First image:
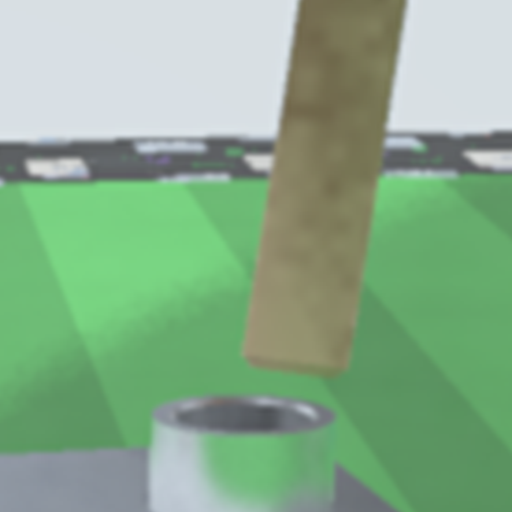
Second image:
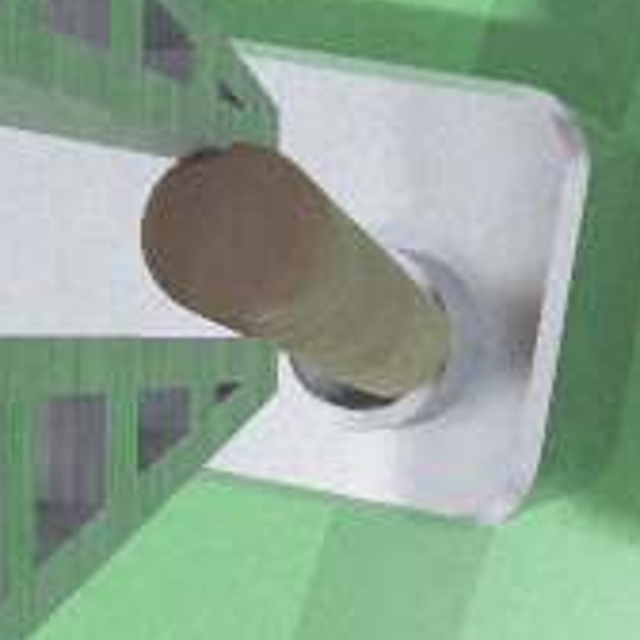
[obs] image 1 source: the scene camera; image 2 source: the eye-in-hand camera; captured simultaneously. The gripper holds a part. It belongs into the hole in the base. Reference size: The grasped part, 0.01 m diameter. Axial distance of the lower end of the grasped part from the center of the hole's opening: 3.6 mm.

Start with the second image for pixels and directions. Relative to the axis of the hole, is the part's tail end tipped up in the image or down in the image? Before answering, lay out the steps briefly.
Leading end at (393, 340)
30 mm back along its center line: (309, 282)
If it were straight, that would be at (217, 339)
The difference has a component of 58.1 px up in the image
At about 15.13 px/mm, that's 58.1 / 15.13 = 3.8 mm
Its tail end leans asin(3.8 / 30) = 7° that way, so its leading end points down in the image
=> up
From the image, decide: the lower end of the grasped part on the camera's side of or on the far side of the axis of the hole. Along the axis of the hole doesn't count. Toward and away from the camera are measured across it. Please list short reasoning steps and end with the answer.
The second image: leading end at (393, 340), hole at (358, 338)
The first image: leading end at (293, 372), hole at (243, 414)
Let g be the gap along the axis, d the offset away from the second image's camera, and s the offset downward in the second image
s ≈ 0.2 mm
In the second image it looks -3.0 mm out along the axis: 0.4 g + 0.92 d = -3.0
In the first image it looks 4.0 mm out along the axis: 0.97 g - 0.1 d - 0.21 s = 4.0
Solving: g = 3.7 mm, d = -4.9 mm
=> camera's side
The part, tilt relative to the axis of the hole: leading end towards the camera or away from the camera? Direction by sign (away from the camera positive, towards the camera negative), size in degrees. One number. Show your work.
Leading end at (393, 340)
30 mm back along its center line: (309, 282)
If it were straight, that would be at (217, 339)
The difference has a component of 85.3 px towards the camera
At about 14.24 px/mm, that's 85.3 / 14.24 = 6.0 mm
Its tail end leans asin(6.0 / 30) = 12° that way, so its leading end points away from the camera
=> 12
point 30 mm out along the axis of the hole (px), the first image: (254, 88)
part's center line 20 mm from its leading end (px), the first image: (327, 156)
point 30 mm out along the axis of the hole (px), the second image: (178, 336)
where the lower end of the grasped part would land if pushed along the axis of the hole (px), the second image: (409, 340)
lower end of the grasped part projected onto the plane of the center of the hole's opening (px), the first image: (291, 410)
